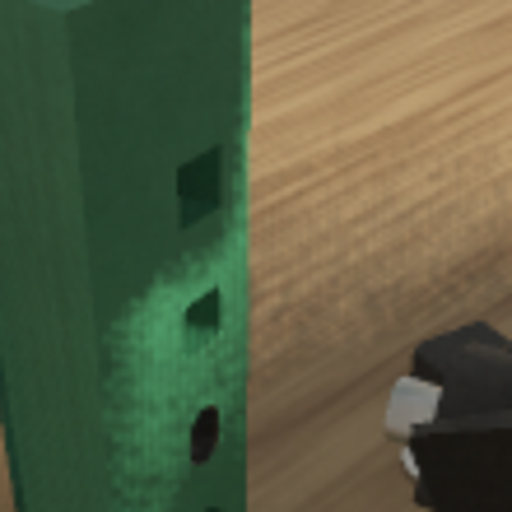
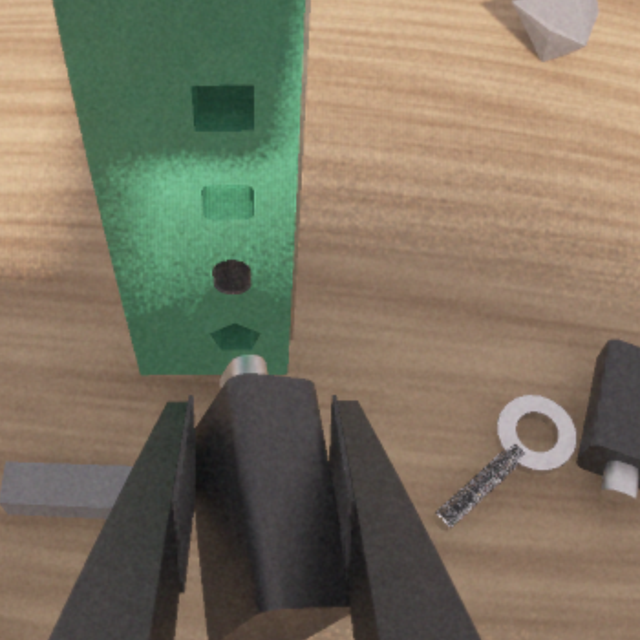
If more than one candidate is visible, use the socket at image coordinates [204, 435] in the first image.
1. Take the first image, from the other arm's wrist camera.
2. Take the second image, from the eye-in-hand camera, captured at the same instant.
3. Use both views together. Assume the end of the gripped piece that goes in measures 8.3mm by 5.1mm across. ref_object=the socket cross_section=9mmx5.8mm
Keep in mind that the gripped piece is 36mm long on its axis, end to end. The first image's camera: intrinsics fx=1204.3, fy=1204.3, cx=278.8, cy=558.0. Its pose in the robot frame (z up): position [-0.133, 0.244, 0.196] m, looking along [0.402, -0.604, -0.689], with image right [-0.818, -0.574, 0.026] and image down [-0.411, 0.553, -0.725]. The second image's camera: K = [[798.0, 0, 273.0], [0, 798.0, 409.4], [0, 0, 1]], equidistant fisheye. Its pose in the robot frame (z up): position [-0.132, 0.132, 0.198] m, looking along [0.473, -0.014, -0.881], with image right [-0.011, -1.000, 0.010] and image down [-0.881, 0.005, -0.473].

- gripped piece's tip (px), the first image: (393, 407)
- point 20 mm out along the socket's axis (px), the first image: (321, 490)
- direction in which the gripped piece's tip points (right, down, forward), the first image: [-0.88, -0.34, 0.33]
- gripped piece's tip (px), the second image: (242, 370)
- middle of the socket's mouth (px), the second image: (232, 277)
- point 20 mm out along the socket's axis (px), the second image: (230, 378)
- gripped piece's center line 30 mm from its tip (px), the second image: (271, 585)
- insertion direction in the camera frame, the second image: [-0.01, -0.88, 0.47]
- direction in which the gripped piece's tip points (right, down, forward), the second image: [-0.13, -0.87, 0.47]
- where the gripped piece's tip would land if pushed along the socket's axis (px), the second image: (244, 214)
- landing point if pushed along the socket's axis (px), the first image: (213, 331)

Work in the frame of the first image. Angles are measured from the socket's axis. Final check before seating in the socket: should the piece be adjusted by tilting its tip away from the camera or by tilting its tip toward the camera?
It should be adjusted by tilting its tip 5° away from the camera.

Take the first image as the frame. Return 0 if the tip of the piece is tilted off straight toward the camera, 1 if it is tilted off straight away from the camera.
0

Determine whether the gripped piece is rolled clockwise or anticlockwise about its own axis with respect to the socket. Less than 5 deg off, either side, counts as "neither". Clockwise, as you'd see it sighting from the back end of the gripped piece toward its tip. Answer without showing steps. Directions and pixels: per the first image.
clockwise

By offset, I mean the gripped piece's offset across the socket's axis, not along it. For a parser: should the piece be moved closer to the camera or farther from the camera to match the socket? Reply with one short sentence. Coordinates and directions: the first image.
It should be moved farther from the camera.

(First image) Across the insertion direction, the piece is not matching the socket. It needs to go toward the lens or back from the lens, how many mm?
Back from the lens, 9.0 mm.

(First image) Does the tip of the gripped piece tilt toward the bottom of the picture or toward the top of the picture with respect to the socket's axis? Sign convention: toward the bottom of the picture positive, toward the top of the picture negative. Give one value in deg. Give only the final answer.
5

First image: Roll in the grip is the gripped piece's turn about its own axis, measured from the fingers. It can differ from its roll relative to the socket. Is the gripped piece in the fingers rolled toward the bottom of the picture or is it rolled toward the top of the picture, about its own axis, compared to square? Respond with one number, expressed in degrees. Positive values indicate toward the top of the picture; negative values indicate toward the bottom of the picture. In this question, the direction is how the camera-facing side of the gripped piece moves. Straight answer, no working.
23

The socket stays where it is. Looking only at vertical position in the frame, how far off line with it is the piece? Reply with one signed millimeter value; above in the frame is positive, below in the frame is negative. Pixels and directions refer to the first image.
+13.6 mm

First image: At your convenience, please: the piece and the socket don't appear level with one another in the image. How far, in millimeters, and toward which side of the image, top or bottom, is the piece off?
Toward the top, 13.6 mm
